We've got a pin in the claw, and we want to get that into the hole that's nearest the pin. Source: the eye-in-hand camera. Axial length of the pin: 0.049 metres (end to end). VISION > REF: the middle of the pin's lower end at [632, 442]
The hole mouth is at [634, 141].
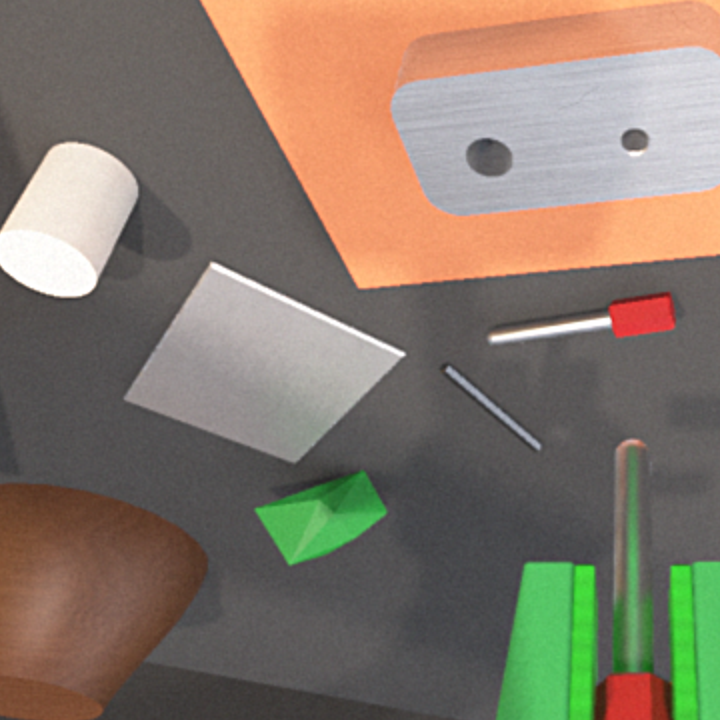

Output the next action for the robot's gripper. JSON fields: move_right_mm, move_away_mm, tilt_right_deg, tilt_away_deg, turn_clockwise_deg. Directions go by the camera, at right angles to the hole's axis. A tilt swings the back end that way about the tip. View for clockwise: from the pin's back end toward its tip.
{"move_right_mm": 0.0, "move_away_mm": 0.0, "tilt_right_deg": -1, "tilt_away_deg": 0, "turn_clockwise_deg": 0}
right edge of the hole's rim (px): [649, 141]
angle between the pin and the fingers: 0°
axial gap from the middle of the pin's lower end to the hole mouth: 65.5 mm
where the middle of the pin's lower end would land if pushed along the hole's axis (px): [634, 141]
